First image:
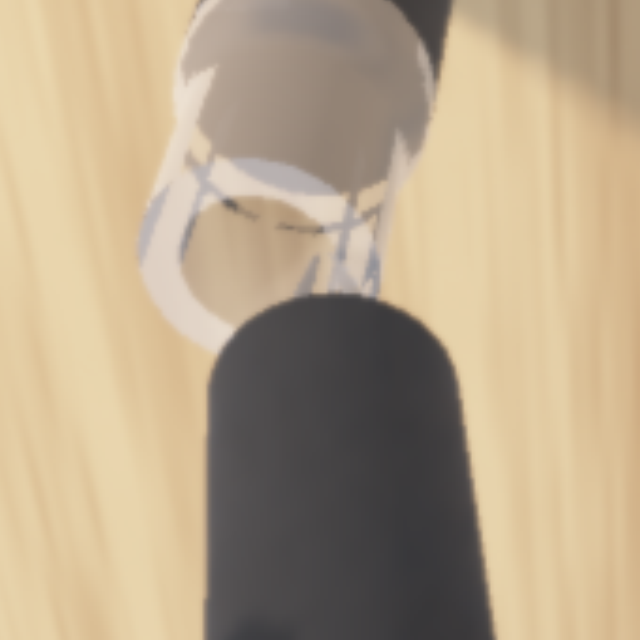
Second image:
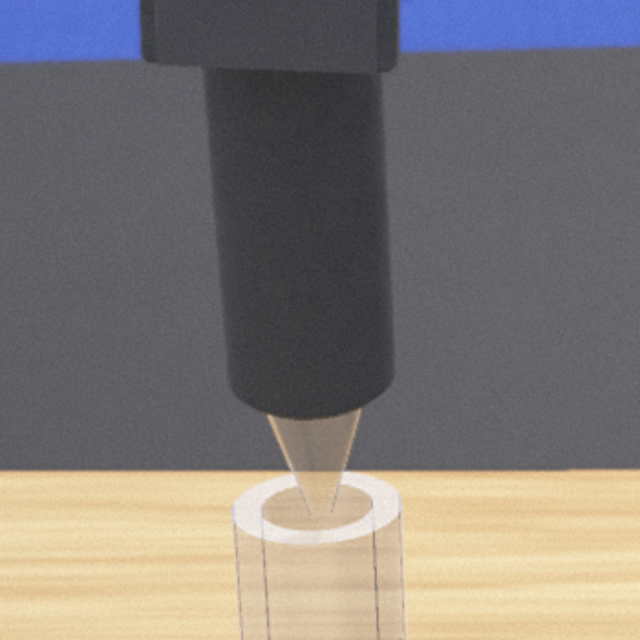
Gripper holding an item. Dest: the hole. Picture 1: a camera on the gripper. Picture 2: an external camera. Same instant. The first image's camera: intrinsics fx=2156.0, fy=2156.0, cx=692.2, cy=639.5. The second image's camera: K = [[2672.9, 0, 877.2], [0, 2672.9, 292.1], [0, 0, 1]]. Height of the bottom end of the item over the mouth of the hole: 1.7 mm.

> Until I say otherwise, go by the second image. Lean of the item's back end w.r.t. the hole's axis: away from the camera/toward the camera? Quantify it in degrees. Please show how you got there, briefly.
If it were straight, the item would be seen about 64° from end-on
It's seen about 55° from end-on
Its back end leans 64 - 55 = 9° toward the camera, so its tip points away from the camera
Final answer: 9 degrees toward
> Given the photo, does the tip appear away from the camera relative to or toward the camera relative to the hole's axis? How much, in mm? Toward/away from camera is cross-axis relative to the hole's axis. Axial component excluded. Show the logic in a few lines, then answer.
The second image: tip at [321, 513], hole at [317, 506]
The first image: tip at [326, 265], hole at [259, 266]
Let g be the gap along the axis, d the offset away from the second image's camera, and s the offset to the right in the second image
s ≈ 0.4 mm
In the second image it looks -0.7 mm out along the axis: 0.9 g + 0.43 d = -0.7
In the first image it looks 4.3 mm across the axis (right is positive): -0.88 d - 0.47 s = 4.3
Solving: g = 1.7 mm, d = -5.1 mm
Final answer: 5.1 mm toward
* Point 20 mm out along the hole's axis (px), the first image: [214, 434]
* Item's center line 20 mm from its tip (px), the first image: [337, 430]
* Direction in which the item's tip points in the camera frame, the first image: [-0.16, -0.65, 0.74]
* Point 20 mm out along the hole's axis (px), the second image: [307, 324]
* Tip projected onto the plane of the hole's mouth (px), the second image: [321, 528]
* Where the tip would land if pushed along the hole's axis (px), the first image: [328, 252]
